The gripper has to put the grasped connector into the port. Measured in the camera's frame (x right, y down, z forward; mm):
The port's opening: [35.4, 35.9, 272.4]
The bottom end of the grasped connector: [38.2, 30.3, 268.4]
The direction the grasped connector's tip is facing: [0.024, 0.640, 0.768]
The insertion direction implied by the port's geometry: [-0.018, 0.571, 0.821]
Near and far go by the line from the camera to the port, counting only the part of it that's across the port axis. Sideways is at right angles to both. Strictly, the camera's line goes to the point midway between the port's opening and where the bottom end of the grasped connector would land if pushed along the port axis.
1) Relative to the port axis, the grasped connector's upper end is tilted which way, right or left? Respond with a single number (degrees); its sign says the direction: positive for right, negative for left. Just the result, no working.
-4

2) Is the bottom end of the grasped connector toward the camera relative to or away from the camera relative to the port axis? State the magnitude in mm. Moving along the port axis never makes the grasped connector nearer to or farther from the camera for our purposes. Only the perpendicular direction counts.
away, 3.1 mm

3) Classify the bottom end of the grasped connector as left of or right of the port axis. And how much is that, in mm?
right, 1.8 mm

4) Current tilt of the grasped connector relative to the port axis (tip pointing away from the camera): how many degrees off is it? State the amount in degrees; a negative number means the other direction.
-4
